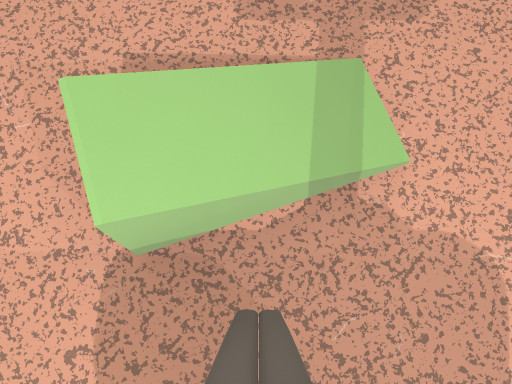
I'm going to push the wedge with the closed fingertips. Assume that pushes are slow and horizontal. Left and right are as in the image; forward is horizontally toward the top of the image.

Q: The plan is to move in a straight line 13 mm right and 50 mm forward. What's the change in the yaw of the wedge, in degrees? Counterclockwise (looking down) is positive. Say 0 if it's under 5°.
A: 17

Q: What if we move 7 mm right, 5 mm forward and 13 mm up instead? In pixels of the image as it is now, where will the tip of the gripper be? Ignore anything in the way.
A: (286, 300)

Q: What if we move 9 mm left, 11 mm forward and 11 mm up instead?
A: (225, 277)
